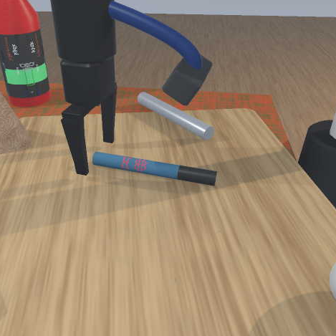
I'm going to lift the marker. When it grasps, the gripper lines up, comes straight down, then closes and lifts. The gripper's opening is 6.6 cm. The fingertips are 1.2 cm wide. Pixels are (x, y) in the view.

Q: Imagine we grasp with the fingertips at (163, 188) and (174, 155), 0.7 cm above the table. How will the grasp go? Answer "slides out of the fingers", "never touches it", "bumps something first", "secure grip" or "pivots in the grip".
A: secure grip
